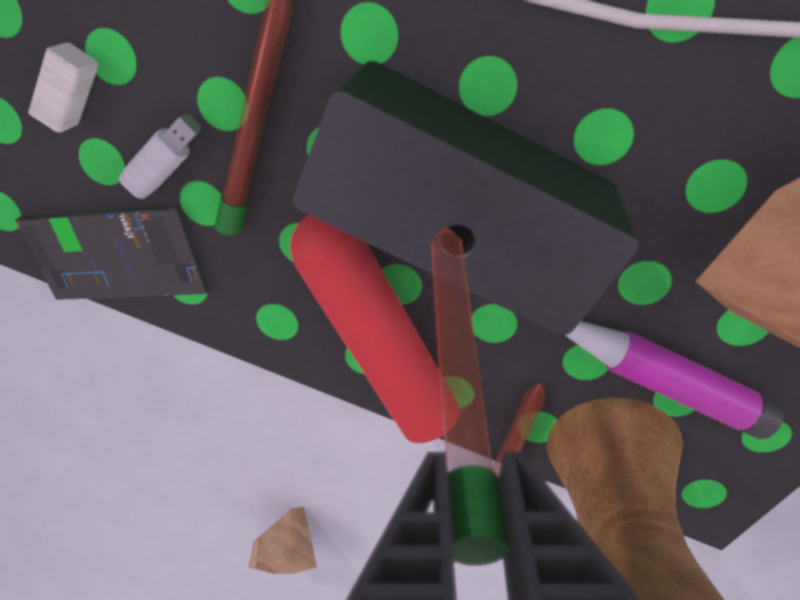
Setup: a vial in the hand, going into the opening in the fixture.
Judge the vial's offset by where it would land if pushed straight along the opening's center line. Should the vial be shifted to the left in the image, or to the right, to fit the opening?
It should be shifted to the right.

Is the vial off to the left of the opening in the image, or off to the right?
It's off to the left.

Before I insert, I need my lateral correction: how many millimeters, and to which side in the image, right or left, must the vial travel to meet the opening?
4 mm, right

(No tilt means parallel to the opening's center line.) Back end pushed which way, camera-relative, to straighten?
Toward the camera.

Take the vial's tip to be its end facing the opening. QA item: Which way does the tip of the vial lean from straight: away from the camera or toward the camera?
The tip leans 6.7° toward the camera.

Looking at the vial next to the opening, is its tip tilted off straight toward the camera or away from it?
Its tip is tilted off toward the camera.

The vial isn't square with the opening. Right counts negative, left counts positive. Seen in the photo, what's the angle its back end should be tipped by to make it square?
10.2°

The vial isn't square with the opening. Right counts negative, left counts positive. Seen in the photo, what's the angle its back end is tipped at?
-10.2°

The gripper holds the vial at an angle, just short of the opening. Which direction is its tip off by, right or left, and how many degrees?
Left, 10.2 degrees

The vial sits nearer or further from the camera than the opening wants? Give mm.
Nearer, 9 mm.

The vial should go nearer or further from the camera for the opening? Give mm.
Further, 9 mm.

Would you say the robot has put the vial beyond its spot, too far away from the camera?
No
